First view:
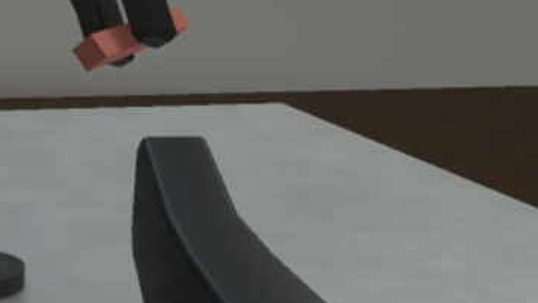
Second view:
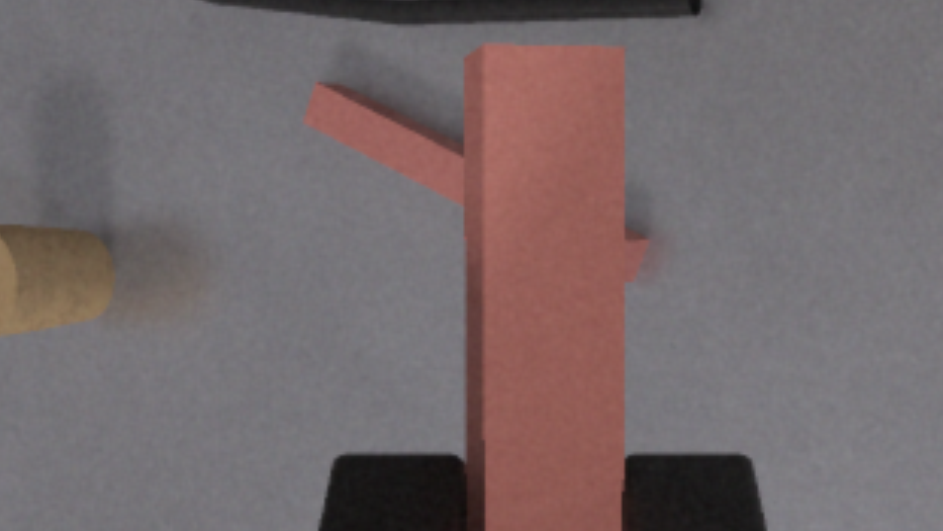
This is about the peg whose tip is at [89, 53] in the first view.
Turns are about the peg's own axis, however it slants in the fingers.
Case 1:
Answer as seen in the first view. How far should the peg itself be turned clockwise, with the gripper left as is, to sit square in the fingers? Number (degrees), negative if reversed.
+10
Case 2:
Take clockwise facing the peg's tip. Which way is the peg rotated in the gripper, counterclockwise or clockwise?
Counterclockwise
